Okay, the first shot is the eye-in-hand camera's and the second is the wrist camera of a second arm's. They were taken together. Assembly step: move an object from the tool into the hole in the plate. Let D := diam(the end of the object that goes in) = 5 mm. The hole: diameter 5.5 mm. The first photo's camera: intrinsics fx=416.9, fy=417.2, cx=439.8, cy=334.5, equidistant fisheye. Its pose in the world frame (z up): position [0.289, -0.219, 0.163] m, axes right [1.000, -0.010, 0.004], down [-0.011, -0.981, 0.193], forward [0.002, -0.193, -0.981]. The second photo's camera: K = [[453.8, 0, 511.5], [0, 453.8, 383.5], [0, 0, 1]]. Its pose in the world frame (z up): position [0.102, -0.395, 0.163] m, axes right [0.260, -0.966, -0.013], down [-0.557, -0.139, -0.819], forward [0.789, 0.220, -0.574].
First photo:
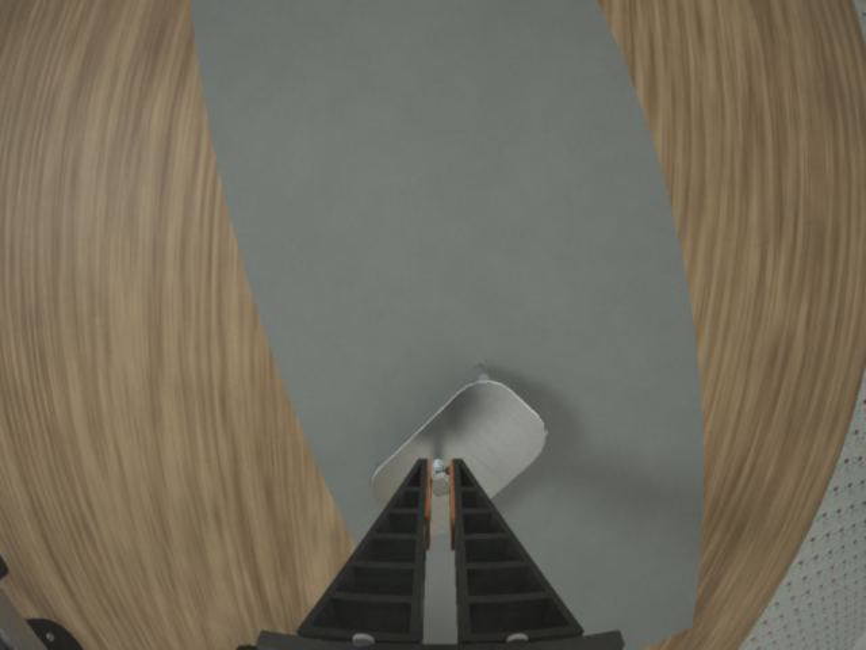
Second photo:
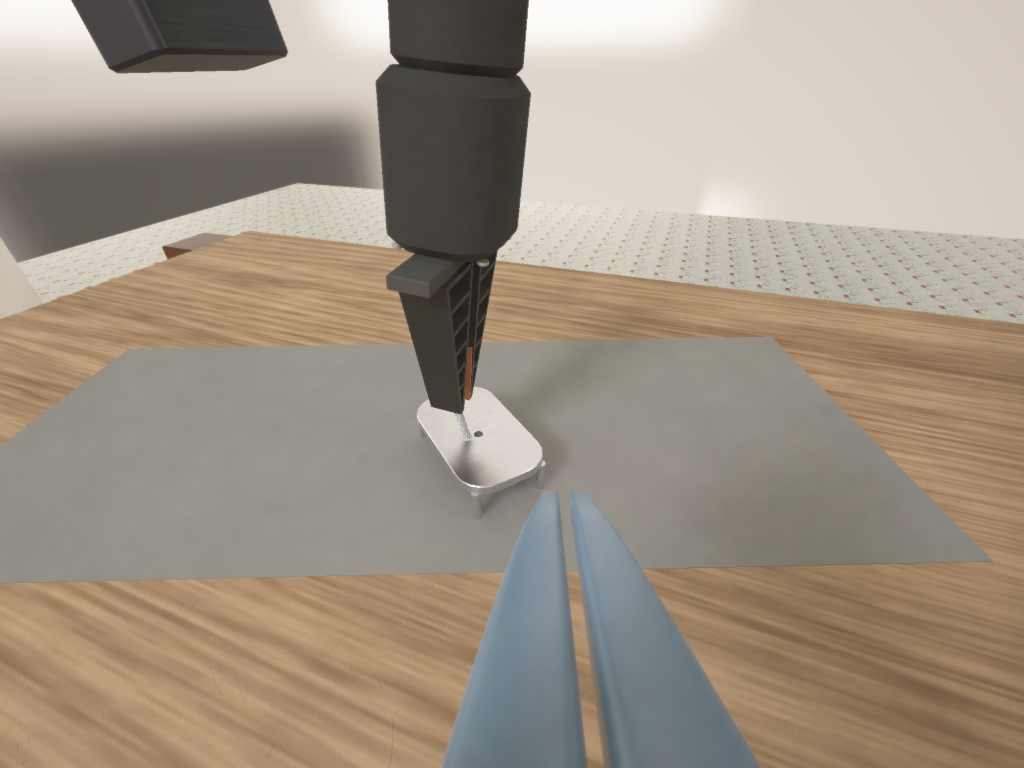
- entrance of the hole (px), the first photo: [450, 470]
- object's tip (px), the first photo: [437, 463]
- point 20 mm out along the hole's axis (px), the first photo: [451, 492]
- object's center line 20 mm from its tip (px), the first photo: [439, 474]
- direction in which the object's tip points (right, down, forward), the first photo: [-0.03, 0.07, 1.00]
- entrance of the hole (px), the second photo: [478, 434]
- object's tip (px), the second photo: [468, 438]
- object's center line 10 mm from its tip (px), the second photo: [462, 424]
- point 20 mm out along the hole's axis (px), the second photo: [476, 407]
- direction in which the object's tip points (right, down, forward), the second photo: [0.26, 0.84, 0.47]
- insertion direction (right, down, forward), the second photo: [0.01, 0.82, 0.57]
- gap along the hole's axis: 0.7 mm
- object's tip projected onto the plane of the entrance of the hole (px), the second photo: [468, 439]
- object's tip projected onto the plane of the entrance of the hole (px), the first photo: [437, 463]
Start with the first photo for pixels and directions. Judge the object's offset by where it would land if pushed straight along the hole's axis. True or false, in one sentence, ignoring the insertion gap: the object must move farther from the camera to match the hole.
True, it must move farther from the camera.
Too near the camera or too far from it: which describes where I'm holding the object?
Too near the camera.
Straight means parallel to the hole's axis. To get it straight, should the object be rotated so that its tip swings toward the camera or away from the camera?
Toward the camera
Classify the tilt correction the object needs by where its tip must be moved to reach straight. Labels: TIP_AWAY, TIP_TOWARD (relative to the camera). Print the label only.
TIP_TOWARD
